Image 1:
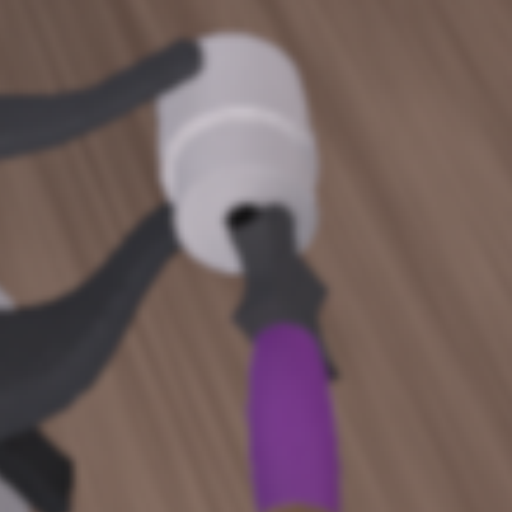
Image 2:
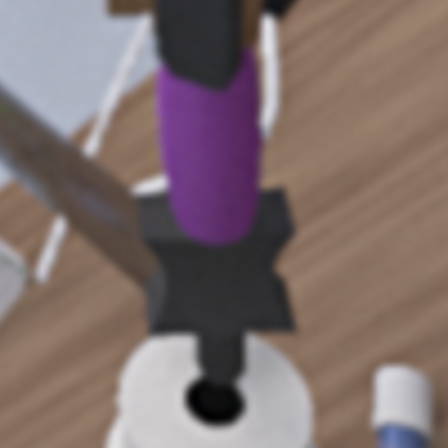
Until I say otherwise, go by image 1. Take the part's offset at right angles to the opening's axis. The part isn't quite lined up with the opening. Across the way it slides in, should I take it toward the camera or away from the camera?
away

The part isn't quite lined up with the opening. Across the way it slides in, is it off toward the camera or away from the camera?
toward

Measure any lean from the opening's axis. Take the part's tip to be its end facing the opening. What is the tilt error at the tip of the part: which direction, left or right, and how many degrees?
Right, 4°

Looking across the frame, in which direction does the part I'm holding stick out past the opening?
To the right.

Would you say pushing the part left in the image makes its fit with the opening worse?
No
